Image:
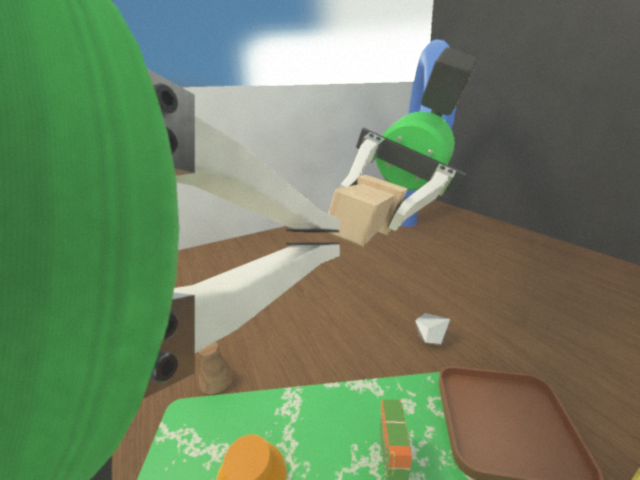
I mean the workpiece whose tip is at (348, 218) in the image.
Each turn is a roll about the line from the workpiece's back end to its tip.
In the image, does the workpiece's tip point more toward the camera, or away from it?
toward

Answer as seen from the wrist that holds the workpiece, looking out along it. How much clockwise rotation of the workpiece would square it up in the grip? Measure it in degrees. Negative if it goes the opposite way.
-7
